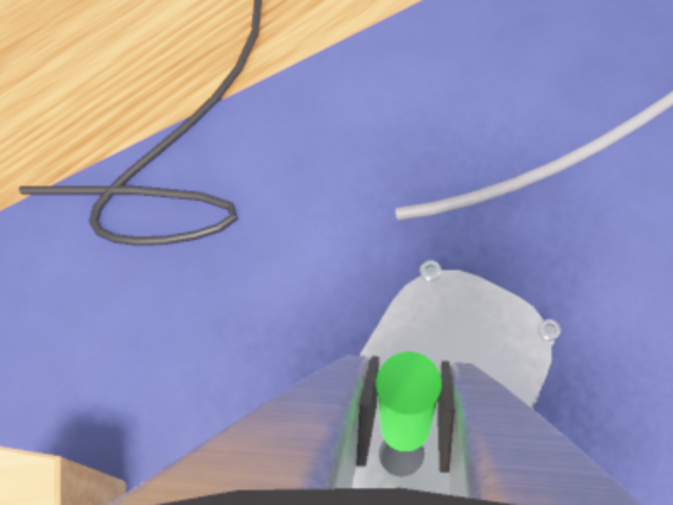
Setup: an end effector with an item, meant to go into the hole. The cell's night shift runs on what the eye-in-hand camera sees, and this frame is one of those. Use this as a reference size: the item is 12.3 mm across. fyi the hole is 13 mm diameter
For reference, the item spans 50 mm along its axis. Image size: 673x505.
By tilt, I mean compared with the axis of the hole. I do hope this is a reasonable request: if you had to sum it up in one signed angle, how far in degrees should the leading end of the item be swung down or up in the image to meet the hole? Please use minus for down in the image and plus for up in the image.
-3°
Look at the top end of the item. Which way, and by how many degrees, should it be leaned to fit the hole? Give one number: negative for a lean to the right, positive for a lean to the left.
+4°
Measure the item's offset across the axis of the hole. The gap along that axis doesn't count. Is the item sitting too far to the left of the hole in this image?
No
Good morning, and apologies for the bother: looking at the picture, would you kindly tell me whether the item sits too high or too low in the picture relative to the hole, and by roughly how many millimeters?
Too high, by 1.6 mm
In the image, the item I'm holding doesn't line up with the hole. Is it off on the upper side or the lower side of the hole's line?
upper
